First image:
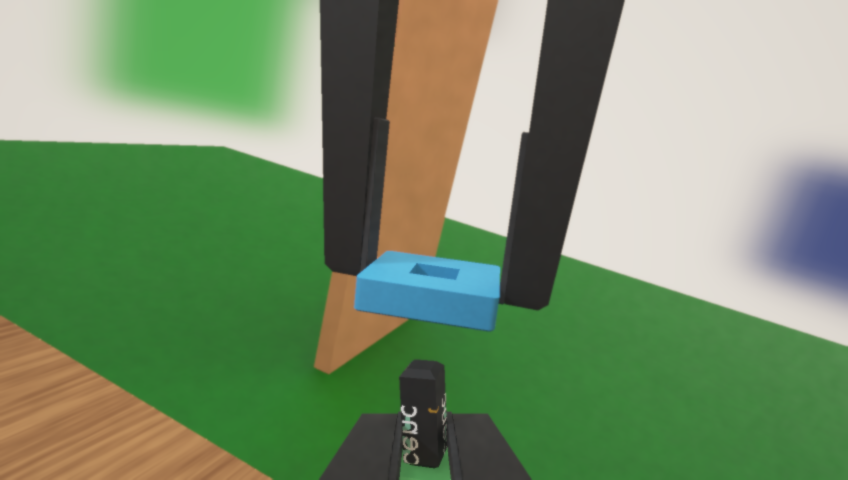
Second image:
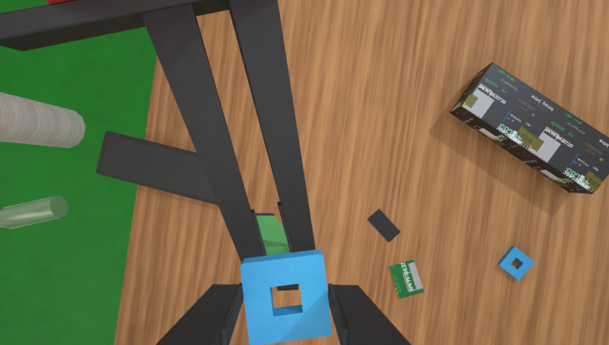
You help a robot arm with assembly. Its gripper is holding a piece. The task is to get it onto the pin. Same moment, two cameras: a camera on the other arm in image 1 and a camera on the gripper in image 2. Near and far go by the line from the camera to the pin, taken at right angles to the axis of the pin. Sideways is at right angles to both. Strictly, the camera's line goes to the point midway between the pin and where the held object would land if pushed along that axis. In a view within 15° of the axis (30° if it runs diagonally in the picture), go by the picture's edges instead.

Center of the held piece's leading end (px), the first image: (431, 301)
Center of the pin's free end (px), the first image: (422, 364)
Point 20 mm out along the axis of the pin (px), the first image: (417, 257)
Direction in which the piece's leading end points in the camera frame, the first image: [-0.11, 0.98, 0.18]
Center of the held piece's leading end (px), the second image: (286, 292)
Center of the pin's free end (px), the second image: (288, 281)
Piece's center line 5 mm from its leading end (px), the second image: (286, 299)
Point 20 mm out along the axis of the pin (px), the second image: (300, 306)
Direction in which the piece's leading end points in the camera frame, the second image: [-0.05, -0.03, 1.00]
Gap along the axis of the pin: 12.4 mm
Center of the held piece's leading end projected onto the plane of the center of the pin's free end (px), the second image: (280, 278)
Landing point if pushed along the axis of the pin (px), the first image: (434, 368)
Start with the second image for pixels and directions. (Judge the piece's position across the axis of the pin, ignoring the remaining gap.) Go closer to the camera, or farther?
Farther.
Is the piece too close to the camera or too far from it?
Too close
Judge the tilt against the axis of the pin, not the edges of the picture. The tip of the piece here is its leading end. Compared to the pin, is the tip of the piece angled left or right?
Right.
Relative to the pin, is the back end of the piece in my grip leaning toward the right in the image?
No
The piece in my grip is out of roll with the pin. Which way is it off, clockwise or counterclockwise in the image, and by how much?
Counterclockwise, by 8°.
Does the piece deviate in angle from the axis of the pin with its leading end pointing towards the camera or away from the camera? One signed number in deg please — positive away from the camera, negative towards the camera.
+4
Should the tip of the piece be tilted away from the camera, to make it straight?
No
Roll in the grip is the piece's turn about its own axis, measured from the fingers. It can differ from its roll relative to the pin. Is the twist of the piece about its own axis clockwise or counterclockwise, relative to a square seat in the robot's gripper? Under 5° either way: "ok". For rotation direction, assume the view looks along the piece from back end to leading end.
Counterclockwise
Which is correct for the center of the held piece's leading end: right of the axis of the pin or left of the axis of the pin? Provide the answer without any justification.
Left
